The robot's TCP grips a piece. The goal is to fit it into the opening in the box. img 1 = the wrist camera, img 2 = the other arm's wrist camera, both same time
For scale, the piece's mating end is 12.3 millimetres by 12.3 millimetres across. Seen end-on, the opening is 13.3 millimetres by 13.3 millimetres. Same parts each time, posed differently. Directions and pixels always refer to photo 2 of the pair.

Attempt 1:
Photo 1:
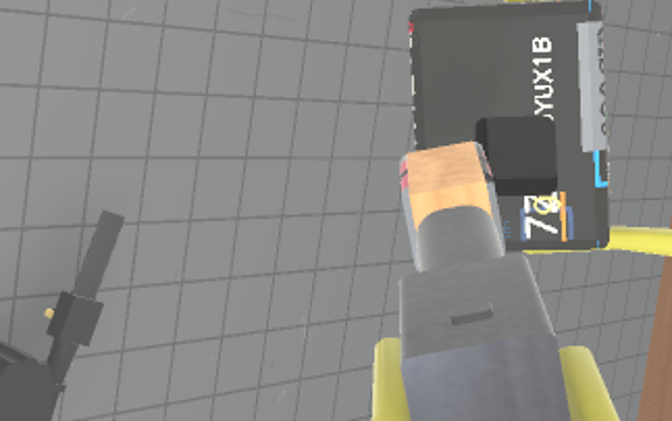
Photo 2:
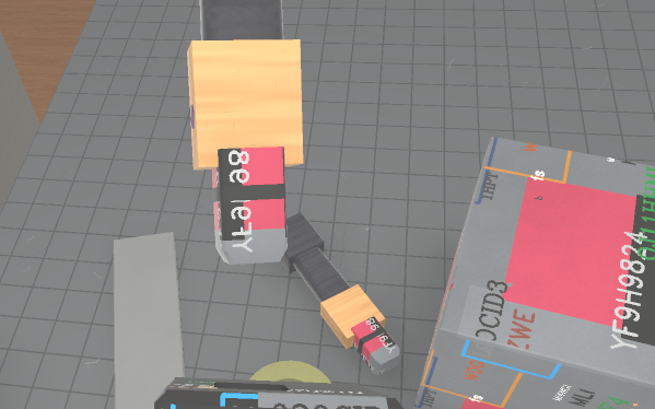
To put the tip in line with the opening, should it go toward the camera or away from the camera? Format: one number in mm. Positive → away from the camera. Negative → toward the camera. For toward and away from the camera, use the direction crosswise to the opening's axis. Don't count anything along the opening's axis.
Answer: -8.3
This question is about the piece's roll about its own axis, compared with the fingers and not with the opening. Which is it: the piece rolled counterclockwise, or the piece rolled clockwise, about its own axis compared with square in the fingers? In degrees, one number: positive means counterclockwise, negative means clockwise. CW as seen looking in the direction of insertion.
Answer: 14
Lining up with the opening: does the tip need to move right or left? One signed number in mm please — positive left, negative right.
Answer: -0.9
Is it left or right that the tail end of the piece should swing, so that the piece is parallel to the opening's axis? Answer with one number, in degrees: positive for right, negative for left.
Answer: 5
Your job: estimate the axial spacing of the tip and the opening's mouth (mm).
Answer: 23.6

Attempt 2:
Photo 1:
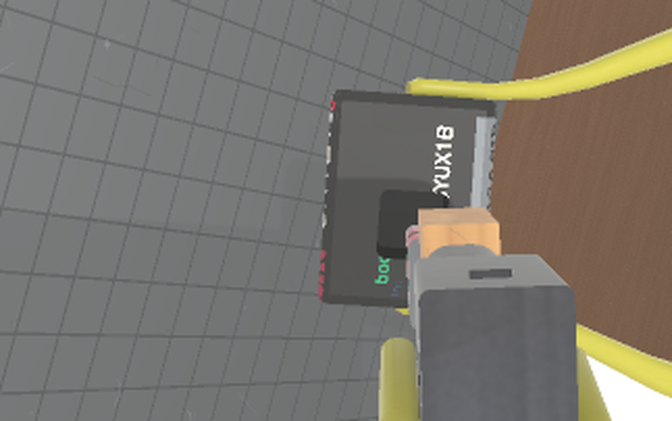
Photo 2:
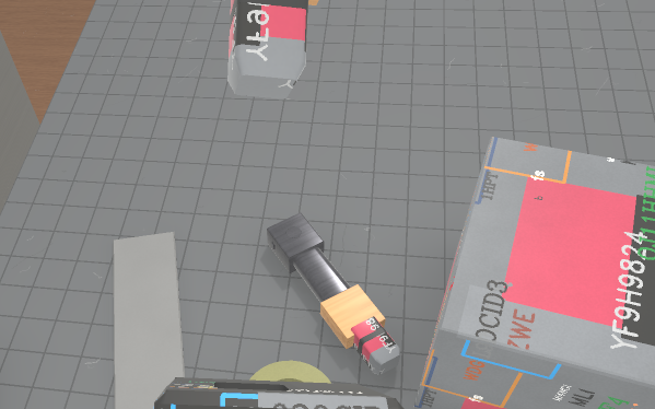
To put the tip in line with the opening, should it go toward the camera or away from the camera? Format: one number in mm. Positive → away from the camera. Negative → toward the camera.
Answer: 3.4
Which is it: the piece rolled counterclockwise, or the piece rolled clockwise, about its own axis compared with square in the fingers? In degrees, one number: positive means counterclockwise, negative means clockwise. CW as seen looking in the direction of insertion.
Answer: 5
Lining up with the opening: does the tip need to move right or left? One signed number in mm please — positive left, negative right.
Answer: 0.3
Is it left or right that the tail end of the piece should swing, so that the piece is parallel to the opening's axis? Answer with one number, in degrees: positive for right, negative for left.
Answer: 0
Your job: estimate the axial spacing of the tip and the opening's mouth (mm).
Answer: 53.3

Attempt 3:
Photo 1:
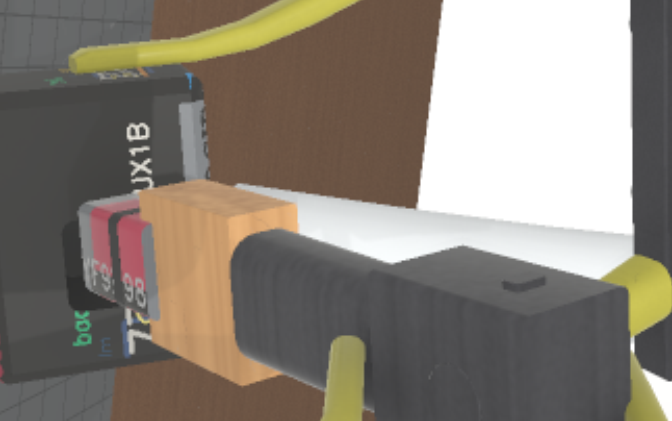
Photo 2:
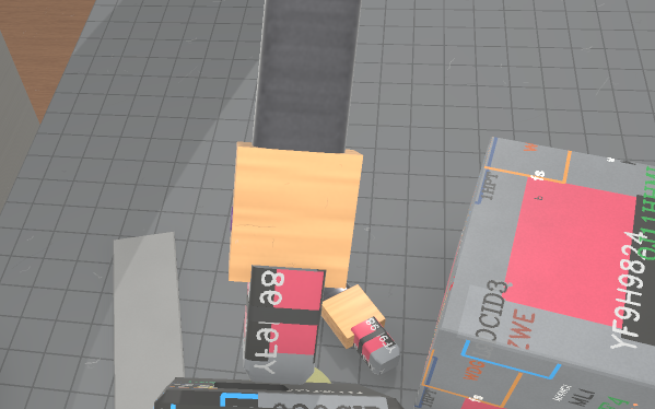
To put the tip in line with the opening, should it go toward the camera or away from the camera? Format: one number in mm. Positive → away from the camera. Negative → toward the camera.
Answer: 0.0
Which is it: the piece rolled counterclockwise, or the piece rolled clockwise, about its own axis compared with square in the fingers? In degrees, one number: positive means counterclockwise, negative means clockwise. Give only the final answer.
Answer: 7
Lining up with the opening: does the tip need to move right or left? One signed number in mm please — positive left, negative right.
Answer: 4.4
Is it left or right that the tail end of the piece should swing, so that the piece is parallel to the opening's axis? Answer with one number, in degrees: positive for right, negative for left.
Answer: -3
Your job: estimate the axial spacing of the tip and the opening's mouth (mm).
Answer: 2.8

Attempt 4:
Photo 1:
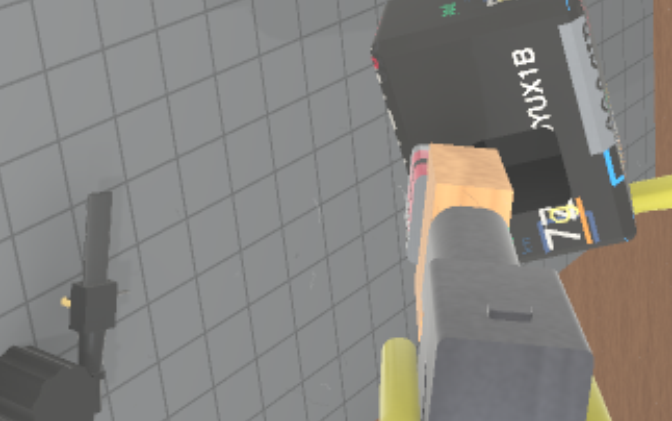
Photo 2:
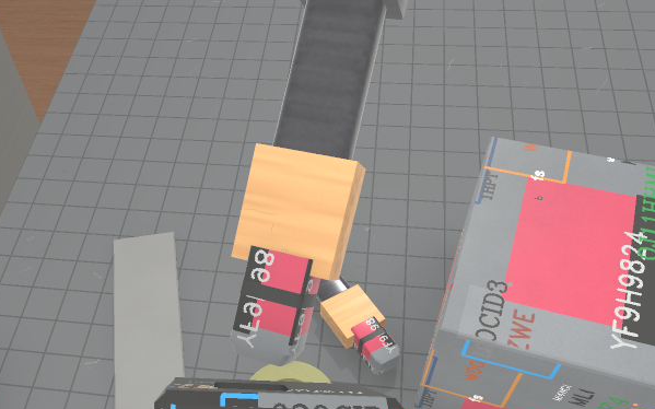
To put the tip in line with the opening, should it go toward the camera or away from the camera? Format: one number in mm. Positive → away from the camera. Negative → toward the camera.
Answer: -10.4
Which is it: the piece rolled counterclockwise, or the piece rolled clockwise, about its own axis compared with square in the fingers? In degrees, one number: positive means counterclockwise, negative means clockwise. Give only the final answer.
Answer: -3
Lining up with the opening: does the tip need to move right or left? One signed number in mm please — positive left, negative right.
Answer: 2.4
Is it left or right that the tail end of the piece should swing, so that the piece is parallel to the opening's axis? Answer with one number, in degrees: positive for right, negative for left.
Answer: -11
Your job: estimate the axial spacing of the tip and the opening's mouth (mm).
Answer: 5.0
